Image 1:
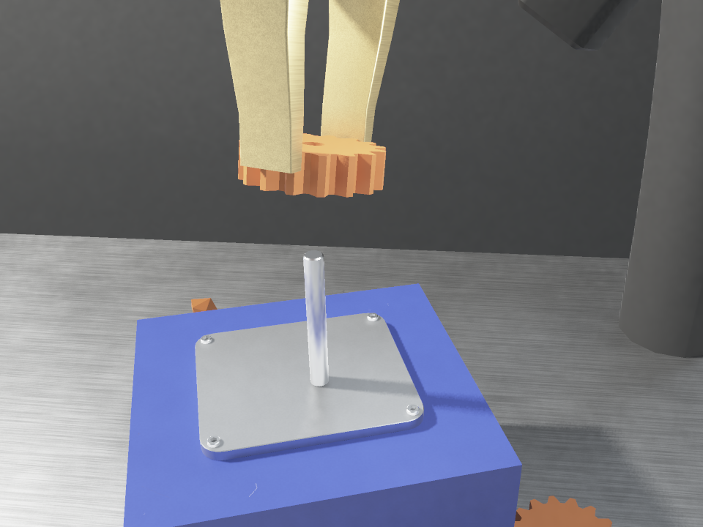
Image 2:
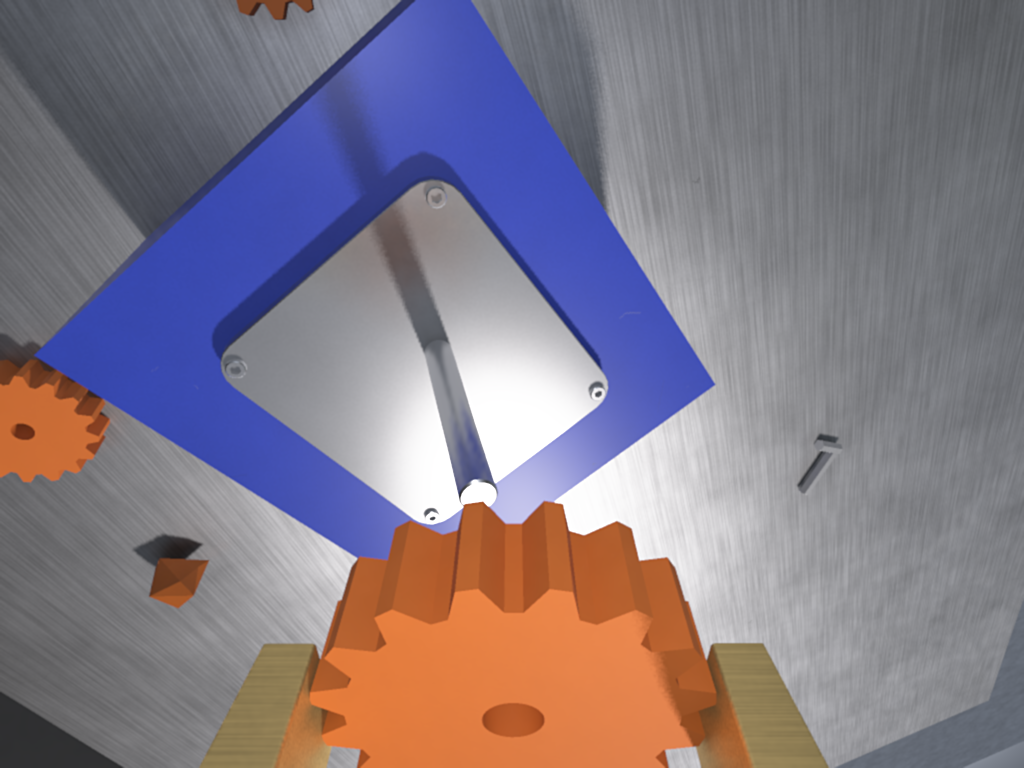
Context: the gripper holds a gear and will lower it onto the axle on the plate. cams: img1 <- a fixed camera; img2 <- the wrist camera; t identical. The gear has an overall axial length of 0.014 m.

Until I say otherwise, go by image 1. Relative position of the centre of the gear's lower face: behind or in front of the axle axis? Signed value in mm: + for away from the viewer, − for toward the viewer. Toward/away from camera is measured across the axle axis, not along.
0.2
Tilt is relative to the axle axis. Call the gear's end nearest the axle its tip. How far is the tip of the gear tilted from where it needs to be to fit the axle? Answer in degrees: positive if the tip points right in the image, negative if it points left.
-6°
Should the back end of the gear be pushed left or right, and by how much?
Left, 6°
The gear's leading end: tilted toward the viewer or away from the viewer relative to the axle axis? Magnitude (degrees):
Toward, 12°
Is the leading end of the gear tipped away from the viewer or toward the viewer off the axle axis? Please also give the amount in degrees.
Toward, 12°
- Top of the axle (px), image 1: (313, 254)
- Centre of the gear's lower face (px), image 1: (311, 181)
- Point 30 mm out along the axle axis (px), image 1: (309, 184)
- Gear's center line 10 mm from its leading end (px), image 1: (312, 154)
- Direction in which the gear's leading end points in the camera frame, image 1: [-0.07, 0.95, 0.29]
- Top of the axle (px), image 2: (478, 496)
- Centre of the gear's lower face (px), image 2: (513, 628)
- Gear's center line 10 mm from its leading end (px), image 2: (513, 690)
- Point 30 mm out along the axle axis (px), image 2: (514, 623)
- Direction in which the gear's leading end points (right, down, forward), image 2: [0.00, -0.53, 0.85]
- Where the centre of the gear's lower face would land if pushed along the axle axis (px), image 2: (476, 495)
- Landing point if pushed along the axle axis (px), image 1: (314, 254)
